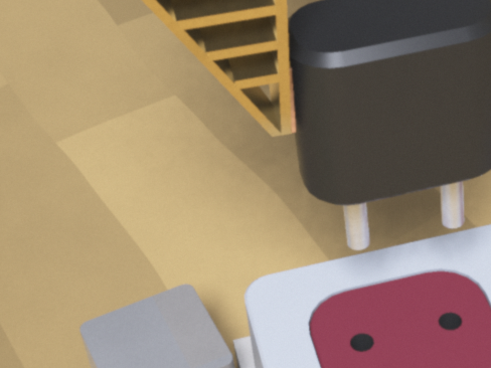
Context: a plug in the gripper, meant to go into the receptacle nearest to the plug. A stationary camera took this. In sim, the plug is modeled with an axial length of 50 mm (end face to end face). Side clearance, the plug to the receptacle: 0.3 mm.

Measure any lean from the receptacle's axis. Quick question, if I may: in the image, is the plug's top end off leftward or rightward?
It is off 2° leftward.
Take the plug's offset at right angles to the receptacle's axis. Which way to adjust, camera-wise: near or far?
Near.
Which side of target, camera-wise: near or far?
Far.
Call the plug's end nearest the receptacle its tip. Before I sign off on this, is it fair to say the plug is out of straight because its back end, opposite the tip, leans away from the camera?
Yes
